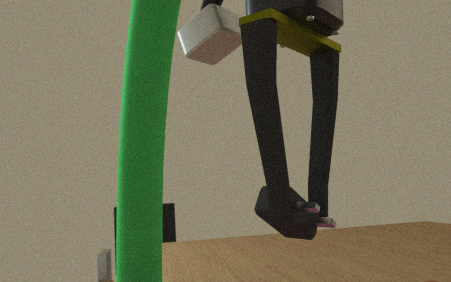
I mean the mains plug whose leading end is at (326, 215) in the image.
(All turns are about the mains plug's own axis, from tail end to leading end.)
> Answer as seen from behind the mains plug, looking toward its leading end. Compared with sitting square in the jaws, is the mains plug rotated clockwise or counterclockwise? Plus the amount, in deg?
Counterclockwise, 29.4°

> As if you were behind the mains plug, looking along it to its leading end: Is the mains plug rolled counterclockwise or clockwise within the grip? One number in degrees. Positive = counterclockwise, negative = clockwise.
29.4

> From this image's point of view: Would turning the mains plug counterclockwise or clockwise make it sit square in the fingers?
Counterclockwise

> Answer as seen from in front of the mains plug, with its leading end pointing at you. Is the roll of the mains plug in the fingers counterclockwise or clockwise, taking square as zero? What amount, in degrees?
Clockwise, 29.4°
